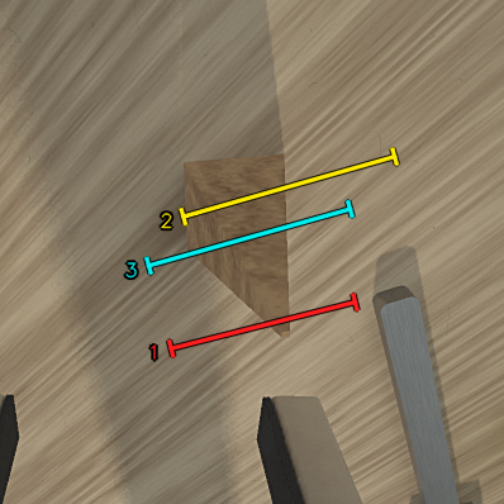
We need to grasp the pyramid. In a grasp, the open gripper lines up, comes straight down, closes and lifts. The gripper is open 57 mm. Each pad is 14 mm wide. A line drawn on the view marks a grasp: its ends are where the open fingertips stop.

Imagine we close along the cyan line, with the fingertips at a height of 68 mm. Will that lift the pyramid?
No
